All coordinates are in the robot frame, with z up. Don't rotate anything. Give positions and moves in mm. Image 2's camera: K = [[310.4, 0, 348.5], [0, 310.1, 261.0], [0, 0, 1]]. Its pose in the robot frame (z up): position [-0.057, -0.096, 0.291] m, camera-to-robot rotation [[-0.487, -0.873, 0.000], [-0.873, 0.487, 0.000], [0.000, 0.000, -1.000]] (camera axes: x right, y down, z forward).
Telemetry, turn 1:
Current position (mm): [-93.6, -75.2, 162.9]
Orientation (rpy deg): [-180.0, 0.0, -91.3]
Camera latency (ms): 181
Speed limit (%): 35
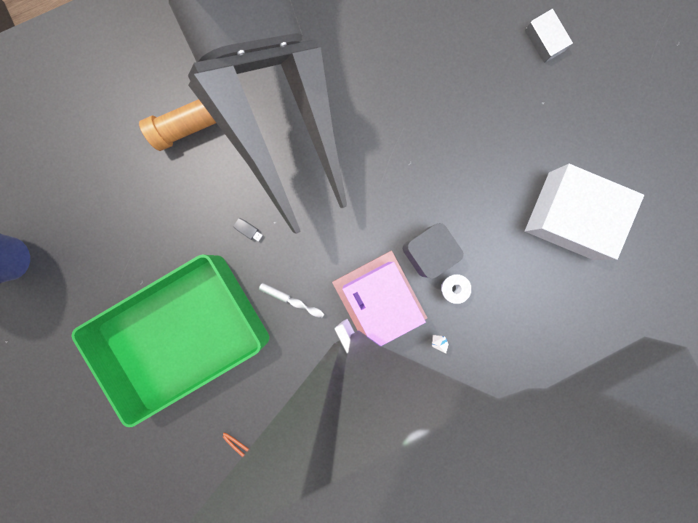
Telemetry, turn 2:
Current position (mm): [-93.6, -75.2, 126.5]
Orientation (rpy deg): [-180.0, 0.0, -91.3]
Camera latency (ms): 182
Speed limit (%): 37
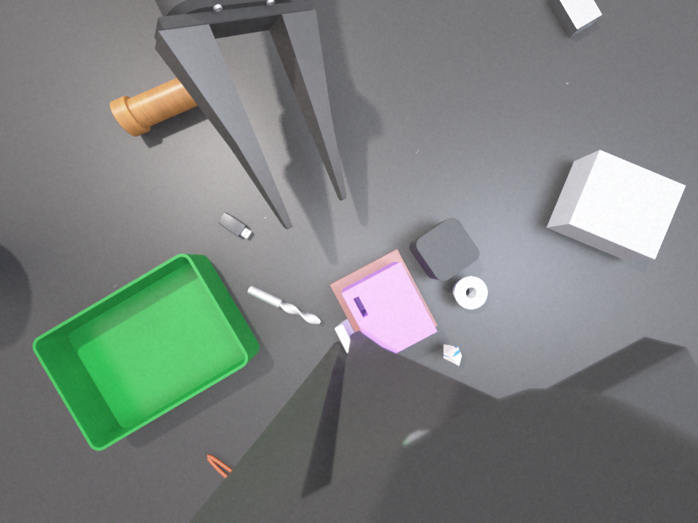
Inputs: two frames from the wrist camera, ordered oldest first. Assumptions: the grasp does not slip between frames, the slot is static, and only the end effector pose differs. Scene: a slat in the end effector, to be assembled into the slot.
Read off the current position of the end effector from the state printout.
[-93.6, -75.2, 126.5]
